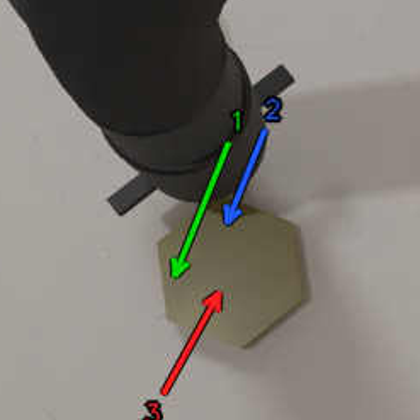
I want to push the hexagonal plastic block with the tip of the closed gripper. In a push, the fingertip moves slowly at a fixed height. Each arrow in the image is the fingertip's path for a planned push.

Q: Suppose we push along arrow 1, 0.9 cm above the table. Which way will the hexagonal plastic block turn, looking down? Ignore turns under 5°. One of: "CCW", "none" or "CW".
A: CCW
